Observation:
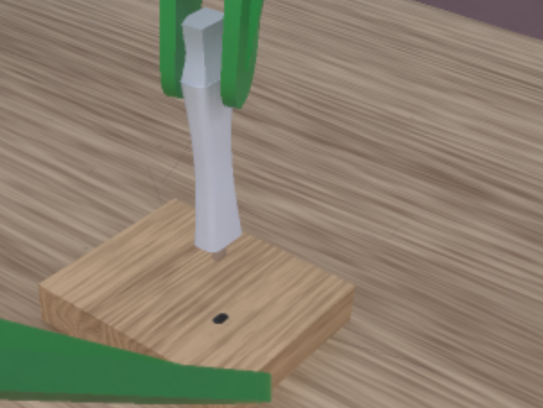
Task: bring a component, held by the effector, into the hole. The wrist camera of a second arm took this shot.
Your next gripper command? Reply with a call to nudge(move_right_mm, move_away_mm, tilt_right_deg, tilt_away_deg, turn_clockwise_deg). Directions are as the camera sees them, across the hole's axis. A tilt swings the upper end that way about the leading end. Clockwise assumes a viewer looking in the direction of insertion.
nudge(1.2, -5.6, 6, 0, -3)
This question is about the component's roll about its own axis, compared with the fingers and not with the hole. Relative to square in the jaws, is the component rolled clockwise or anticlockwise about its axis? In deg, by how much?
Unclear from this view: somewhere between 47° clockwise and 7° clockwise. A closer look or another angle would help.
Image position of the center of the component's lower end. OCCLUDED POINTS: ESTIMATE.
(219, 256)
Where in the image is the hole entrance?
(220, 318)
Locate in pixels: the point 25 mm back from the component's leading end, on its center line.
(213, 171)
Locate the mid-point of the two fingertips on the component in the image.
(208, 96)
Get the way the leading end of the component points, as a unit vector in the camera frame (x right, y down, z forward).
[0.05, 0.73, 0.68]
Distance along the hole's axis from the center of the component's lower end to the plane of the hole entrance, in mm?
16.1 mm
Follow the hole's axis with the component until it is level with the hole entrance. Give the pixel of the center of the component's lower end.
(216, 305)
